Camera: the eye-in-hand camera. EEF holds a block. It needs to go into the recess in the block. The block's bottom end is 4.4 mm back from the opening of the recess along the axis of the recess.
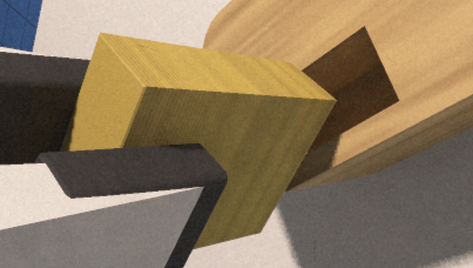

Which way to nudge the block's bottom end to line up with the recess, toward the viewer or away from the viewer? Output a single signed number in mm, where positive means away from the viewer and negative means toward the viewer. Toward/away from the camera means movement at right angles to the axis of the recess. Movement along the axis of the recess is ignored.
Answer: -6.5
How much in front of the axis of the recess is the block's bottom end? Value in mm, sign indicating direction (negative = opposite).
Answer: -6.5
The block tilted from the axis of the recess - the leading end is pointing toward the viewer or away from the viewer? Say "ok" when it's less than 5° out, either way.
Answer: ok
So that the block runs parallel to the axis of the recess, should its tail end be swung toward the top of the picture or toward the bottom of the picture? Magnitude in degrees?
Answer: Down, 1°
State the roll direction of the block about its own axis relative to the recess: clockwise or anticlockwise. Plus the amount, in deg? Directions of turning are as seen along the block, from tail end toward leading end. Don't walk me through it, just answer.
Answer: Anticlockwise, 28°
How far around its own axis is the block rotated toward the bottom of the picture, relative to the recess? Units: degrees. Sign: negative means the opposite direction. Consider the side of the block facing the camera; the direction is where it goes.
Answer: -28
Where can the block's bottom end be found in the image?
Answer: x=276, y=150
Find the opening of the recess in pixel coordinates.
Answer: x=311, y=107
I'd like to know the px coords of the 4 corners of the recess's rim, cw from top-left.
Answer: x=242, y=112, x=364, y=25, x=399, y=100, x=266, y=176
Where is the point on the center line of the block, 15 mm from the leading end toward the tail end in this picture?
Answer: x=223, y=153
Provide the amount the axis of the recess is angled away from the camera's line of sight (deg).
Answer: 36°
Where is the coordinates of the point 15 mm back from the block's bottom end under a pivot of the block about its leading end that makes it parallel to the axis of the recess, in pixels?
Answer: x=225, y=154
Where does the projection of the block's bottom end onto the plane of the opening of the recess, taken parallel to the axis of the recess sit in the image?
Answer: x=289, y=148
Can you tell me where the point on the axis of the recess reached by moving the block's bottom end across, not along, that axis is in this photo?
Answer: x=298, y=107
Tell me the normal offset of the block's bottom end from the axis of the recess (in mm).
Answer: 10.9 mm
